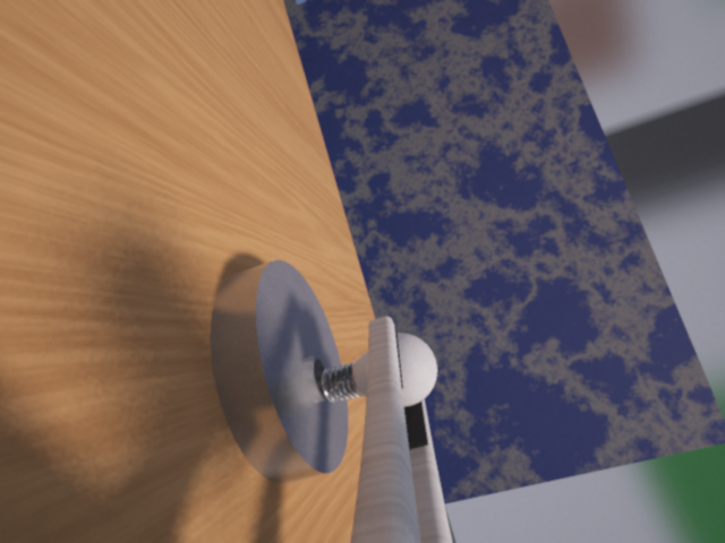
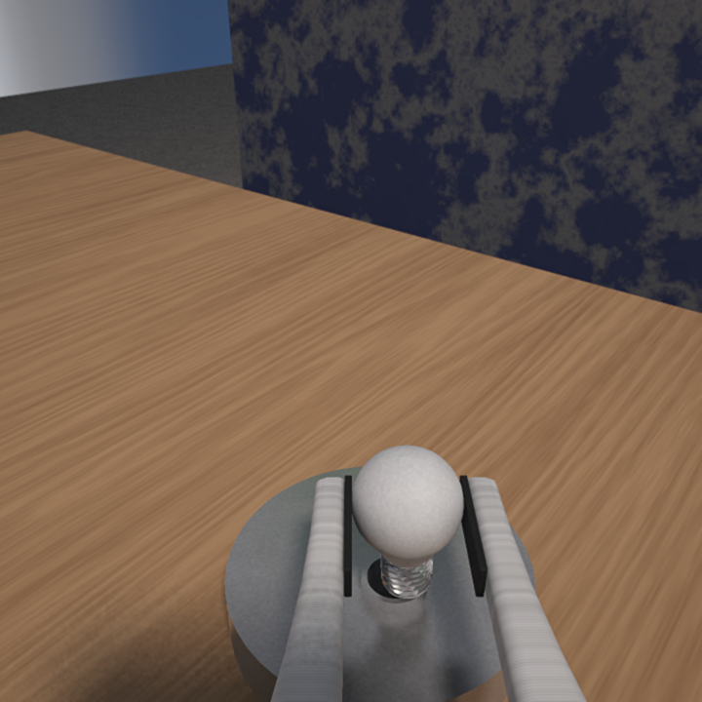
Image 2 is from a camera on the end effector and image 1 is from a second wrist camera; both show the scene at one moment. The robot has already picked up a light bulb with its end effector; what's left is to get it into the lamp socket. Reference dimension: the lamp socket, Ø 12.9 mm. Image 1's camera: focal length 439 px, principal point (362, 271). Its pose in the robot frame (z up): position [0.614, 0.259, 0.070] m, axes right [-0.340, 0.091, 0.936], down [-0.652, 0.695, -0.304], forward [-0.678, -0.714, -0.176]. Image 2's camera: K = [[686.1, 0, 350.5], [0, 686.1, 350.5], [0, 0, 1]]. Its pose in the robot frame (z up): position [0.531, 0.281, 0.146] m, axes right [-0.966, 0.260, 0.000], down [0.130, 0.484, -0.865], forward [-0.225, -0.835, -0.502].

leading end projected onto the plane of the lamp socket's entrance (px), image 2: (406, 583)
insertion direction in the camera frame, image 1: [-0.94, 0.30, 0.18]
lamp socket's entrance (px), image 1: (321, 377)
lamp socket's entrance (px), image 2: (394, 576)
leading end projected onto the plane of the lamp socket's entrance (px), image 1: (323, 387)
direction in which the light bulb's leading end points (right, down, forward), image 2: [0.04, 0.80, 0.60]
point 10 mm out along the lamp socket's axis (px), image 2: (395, 545)
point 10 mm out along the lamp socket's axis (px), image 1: (348, 369)
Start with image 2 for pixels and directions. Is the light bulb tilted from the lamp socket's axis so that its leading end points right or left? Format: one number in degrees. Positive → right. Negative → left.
2
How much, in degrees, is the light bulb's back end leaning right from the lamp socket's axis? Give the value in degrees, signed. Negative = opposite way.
-2
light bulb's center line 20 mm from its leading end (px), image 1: (383, 373)
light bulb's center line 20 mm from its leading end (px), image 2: (406, 521)
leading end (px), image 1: (329, 385)
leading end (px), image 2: (406, 577)
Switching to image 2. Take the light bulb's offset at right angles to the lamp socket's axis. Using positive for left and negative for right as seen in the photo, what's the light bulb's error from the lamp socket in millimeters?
-2.9 mm
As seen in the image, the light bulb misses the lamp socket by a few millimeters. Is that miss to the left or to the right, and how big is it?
To the right, 2.9 mm
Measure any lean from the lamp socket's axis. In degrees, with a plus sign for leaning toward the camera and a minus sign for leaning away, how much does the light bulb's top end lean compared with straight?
+7°
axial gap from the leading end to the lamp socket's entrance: 2.0 mm
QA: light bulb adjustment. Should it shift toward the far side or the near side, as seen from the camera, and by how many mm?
Far side, 1.9 mm
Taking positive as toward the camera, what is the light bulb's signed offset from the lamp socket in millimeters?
+1.9 mm
